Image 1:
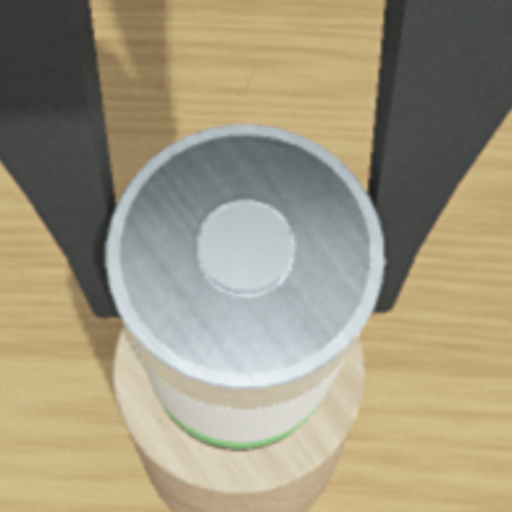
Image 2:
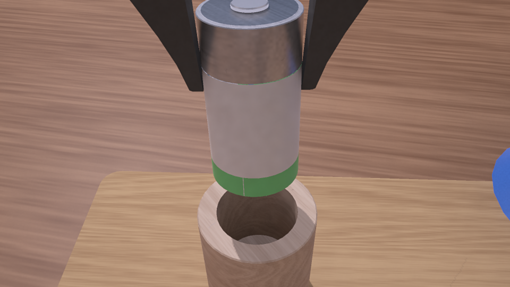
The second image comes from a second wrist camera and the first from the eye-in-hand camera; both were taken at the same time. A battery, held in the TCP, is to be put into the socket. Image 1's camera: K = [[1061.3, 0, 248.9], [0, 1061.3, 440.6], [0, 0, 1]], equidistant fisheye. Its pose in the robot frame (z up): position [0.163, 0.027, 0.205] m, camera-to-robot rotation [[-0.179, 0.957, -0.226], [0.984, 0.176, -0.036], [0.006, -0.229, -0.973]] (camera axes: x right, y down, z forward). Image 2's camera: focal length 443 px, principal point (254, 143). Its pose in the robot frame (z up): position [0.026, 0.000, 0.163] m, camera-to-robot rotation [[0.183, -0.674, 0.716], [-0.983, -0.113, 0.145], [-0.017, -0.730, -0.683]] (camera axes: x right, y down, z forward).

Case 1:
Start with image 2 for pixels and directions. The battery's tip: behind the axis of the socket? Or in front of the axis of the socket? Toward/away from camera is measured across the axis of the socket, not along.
behind
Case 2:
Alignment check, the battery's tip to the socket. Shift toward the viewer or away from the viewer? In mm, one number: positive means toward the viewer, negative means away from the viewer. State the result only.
+3.2
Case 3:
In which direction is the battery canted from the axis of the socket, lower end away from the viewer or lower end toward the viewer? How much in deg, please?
toward, 7°
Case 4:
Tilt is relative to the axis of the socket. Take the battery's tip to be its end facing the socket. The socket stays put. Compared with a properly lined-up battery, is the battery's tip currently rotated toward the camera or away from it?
The tip is rotated 7° toward the camera.
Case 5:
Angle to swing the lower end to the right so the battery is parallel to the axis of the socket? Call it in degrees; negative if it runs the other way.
-1
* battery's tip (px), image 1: (240, 355)
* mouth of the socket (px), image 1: (238, 367)
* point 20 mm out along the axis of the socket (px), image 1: (238, 324)
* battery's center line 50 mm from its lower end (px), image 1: (245, 250)
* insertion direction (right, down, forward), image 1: [-0.01, 0.23, 0.97]
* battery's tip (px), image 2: (255, 168)
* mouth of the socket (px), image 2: (257, 210)
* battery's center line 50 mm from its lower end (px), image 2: (249, 7)
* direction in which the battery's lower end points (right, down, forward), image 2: [0.03, 0.80, 0.59]
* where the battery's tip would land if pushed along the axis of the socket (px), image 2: (256, 202)
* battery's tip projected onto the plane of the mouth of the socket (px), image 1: (240, 387)
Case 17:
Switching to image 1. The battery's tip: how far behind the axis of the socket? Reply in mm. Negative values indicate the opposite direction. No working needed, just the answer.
-3.2
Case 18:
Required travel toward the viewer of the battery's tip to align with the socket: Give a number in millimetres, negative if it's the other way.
-3.2
